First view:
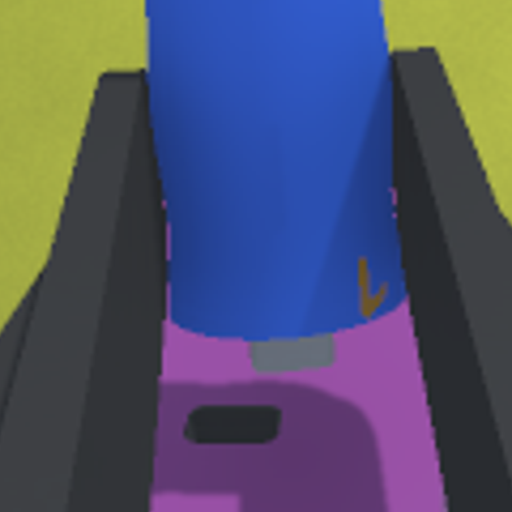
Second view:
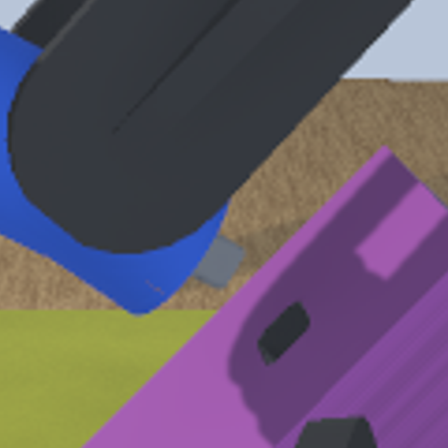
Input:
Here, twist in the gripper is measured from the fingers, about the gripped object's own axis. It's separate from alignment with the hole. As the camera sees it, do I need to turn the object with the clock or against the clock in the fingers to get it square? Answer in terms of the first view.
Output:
with
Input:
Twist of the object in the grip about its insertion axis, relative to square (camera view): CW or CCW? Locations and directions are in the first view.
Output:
CCW
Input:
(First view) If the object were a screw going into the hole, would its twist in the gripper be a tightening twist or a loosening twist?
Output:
It would be a loosening twist of 5.2 degrees.
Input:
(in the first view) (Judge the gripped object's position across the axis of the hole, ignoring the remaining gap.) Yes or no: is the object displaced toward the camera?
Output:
Yes
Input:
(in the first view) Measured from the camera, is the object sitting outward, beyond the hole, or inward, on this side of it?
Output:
Inward
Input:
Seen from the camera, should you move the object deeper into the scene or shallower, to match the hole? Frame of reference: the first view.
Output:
Deeper
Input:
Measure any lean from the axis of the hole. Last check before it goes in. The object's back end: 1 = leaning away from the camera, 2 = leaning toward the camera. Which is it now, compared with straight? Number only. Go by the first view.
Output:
1
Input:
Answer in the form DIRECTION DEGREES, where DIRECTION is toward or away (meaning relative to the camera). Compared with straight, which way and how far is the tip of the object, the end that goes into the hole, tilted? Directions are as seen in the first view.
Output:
toward 10.2
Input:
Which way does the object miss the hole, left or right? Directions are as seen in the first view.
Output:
right
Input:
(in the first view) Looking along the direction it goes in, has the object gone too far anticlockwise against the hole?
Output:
Yes
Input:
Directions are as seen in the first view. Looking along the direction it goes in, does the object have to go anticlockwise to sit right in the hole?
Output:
No
